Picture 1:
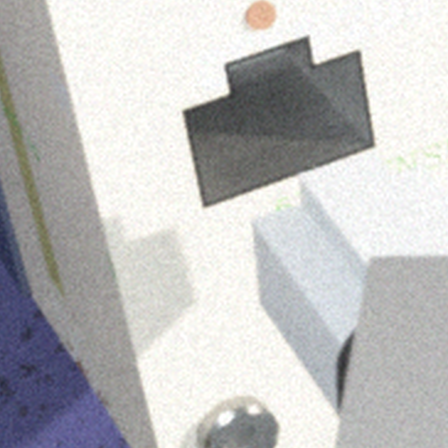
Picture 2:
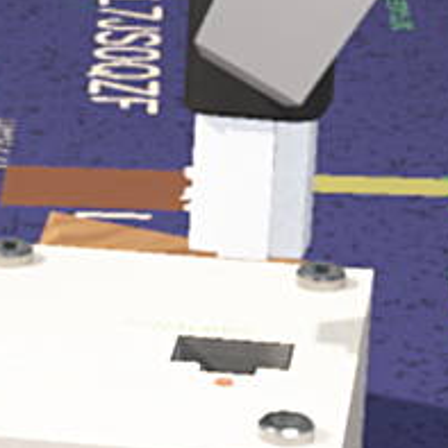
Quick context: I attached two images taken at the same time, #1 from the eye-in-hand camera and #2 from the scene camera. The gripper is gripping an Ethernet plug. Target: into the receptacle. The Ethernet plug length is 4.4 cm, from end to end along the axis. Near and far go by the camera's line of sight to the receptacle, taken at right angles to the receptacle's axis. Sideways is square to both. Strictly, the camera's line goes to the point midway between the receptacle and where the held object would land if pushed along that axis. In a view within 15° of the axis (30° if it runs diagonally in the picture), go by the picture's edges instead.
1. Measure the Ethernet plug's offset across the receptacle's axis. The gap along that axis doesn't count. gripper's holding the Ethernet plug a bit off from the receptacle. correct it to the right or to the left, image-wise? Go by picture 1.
to the right

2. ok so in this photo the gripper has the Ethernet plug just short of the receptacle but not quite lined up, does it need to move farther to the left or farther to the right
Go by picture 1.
farther to the right

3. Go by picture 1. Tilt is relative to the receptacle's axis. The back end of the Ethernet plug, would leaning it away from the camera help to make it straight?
No

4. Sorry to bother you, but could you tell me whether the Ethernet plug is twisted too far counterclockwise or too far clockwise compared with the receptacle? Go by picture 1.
Clockwise

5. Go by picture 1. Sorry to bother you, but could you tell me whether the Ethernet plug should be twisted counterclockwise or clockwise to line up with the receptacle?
Counterclockwise
